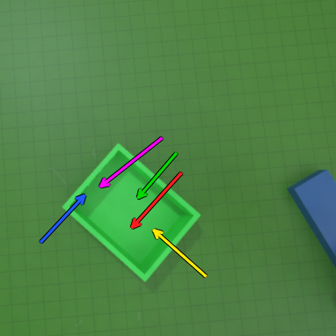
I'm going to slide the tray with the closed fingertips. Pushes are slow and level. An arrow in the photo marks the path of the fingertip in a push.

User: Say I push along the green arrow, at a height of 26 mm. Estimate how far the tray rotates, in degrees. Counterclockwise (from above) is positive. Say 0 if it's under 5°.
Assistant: 0
